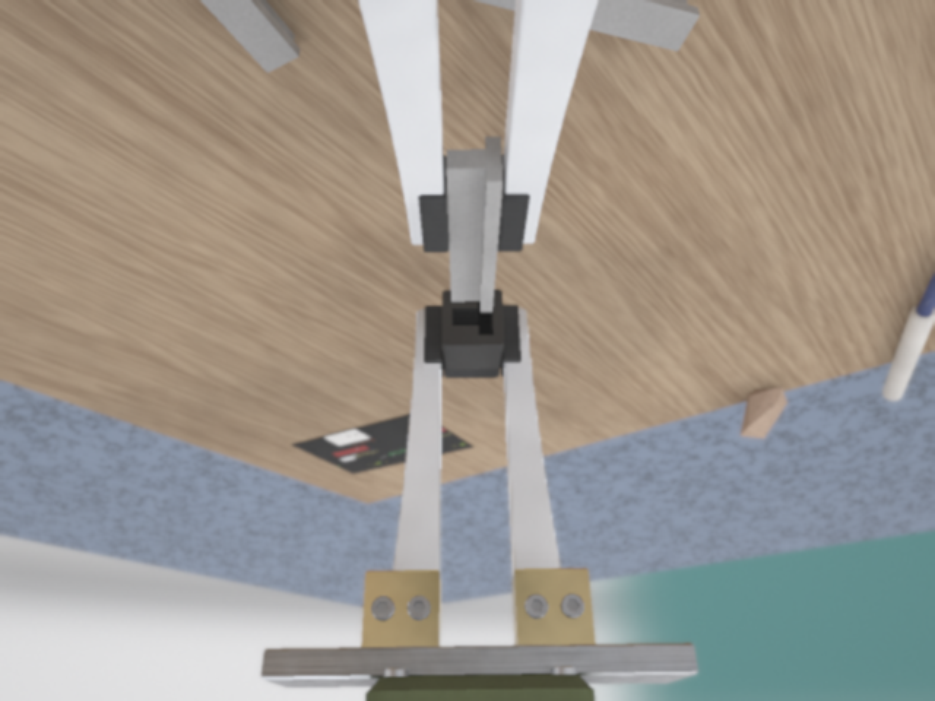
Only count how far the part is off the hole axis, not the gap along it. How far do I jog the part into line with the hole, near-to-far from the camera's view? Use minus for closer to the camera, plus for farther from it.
+2.4 mm
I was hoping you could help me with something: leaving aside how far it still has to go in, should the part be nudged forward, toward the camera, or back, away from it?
back
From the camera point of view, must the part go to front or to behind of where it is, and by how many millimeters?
To behind, 2.4 mm
